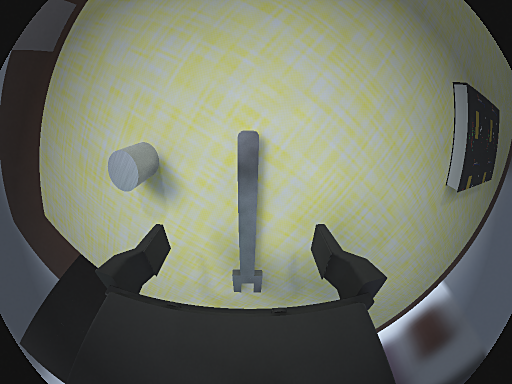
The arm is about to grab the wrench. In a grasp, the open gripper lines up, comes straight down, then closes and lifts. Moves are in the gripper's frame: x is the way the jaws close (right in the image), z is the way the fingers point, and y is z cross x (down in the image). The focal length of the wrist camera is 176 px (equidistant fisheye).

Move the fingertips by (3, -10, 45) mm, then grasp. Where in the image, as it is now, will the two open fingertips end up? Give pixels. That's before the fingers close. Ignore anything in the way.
(190, 190) and (301, 189)

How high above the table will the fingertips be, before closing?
5 mm

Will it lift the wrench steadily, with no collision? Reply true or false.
true
